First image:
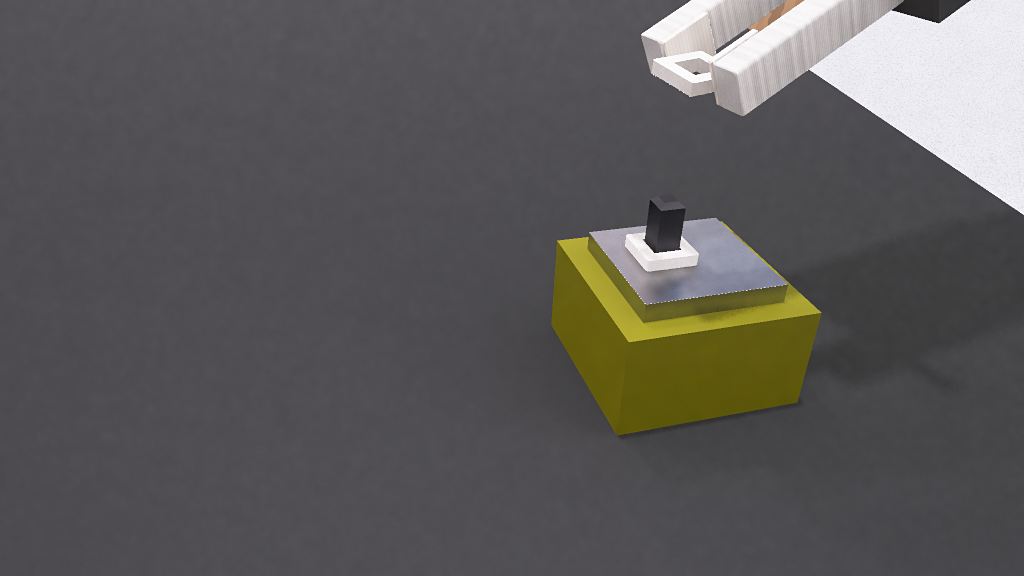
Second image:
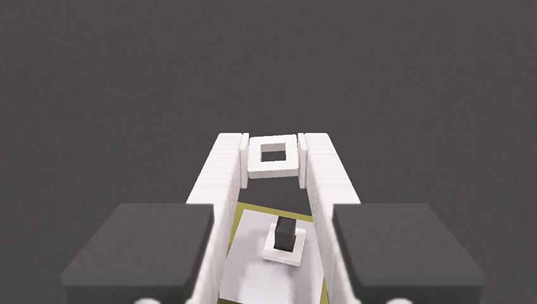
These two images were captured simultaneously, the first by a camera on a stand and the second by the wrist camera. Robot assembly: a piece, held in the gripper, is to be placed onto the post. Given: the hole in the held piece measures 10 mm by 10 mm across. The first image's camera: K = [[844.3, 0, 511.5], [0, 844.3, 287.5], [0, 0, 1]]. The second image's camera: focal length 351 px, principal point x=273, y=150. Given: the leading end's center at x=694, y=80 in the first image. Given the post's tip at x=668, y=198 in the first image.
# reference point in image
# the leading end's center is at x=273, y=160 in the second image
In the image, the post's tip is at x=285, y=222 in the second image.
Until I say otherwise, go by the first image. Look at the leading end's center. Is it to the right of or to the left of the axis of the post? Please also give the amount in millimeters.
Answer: right, 3 mm

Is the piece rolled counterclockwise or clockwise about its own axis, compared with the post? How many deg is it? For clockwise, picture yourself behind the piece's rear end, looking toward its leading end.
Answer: counterclockwise, 13°

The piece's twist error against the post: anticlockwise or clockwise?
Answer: The twist error is anticlockwise.

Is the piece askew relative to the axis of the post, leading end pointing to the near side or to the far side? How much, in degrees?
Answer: far side, 5°

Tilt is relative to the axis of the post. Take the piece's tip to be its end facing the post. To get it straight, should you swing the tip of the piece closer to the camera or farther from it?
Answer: closer

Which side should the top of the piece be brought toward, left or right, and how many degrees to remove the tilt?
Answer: Left, 2°

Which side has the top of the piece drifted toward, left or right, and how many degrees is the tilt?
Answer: Right, 2°

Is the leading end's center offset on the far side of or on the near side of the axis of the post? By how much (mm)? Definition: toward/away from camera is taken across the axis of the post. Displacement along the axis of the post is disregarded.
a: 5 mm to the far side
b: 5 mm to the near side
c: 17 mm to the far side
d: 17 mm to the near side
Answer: b

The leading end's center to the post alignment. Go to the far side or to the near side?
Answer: far side
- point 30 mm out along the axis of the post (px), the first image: x=681, y=110
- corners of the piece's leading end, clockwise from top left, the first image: x=650, y=73, x=698, y=64, x=739, y=87, x=690, y=97
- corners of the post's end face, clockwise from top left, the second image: x=281, y=217, x=292, y=219, x=290, y=228, x=279, y=226
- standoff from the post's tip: 42 mm
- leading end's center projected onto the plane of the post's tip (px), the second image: x=273, y=220
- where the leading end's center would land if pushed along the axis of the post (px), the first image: x=675, y=206
